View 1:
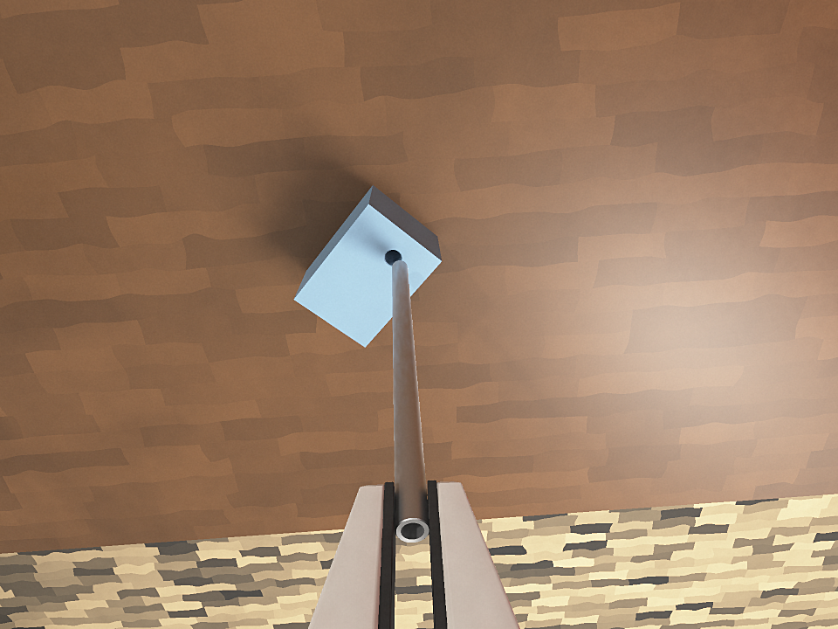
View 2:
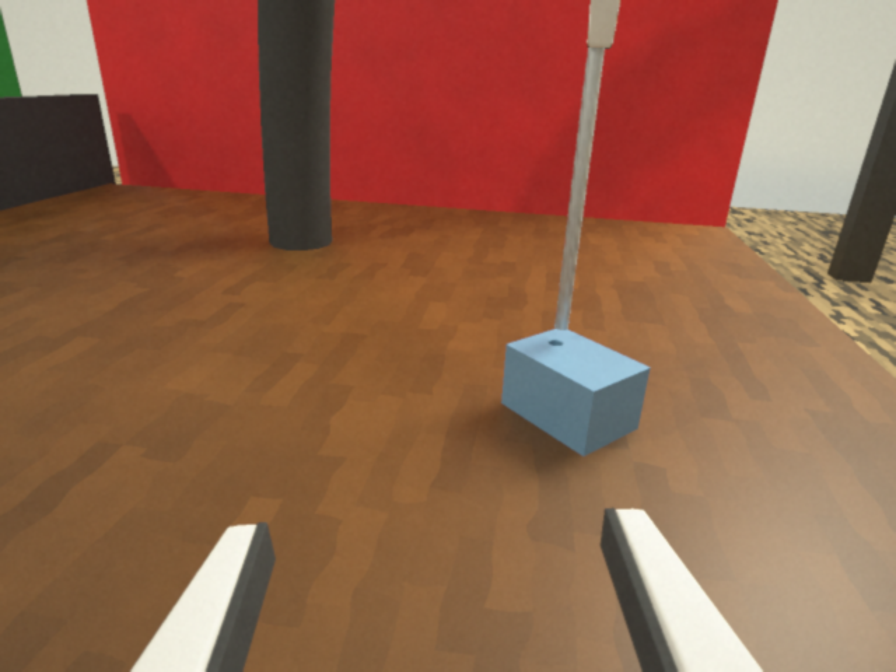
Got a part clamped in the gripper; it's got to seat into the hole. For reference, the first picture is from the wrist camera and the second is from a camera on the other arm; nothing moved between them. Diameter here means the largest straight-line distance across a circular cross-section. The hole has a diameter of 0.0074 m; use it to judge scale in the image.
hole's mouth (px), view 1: [393, 257]
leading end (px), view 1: [399, 267]
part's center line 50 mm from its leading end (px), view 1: [402, 321]
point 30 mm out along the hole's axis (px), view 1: [391, 285]
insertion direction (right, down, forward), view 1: [-0.03, -0.46, 0.89]
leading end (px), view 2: [561, 327]
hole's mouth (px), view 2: [555, 342]
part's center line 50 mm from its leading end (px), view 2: [573, 231]
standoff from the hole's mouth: 7.4 mm
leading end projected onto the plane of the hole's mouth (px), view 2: [559, 340]
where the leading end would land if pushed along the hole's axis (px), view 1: [399, 261]
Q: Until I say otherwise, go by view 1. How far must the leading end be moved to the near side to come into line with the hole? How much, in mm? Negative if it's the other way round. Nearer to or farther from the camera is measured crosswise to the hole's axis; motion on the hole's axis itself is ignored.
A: 1.6
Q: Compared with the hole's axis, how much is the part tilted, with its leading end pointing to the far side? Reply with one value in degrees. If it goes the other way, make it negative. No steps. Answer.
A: 0
